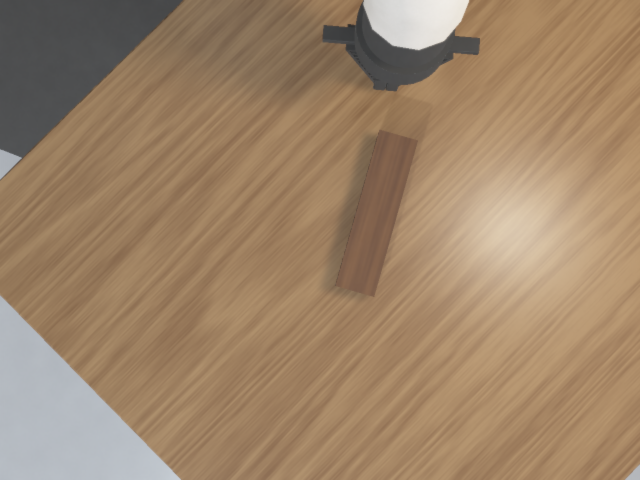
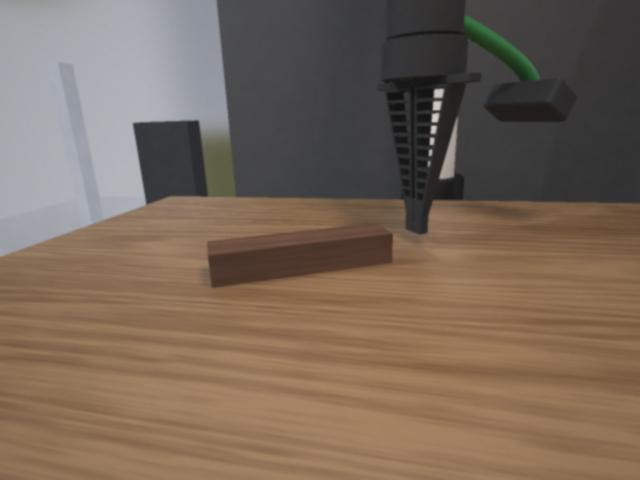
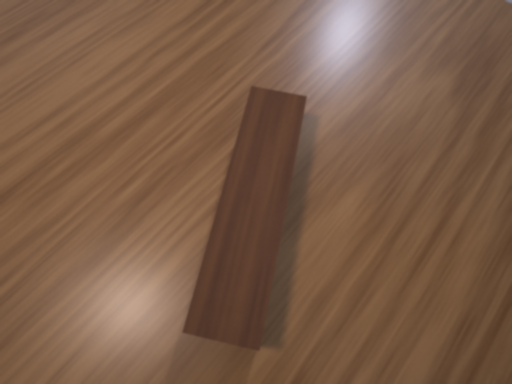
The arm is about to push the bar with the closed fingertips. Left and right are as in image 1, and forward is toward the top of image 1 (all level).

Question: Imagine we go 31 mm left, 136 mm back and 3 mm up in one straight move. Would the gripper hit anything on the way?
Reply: Yes
